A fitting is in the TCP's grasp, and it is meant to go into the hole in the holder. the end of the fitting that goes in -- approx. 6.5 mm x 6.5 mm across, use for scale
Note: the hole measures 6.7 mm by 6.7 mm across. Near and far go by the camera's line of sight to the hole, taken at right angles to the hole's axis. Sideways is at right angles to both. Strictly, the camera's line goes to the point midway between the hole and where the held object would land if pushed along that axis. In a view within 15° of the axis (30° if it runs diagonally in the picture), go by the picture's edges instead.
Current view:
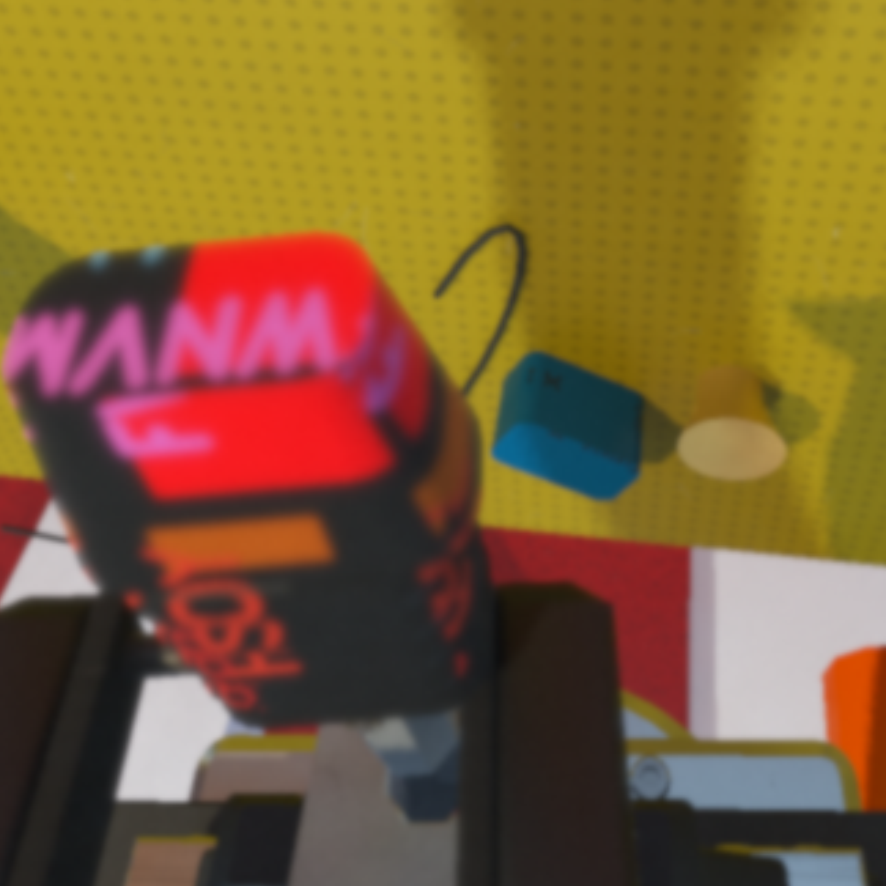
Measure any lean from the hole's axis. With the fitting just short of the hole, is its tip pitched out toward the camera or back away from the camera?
Back away from the camera
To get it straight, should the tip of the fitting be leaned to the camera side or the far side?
Lean it 6° to the camera side.
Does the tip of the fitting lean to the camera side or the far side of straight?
It leans to the far side, by 6°.
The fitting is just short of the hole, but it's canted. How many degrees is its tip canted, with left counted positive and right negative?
-4°
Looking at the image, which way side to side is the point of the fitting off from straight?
Right
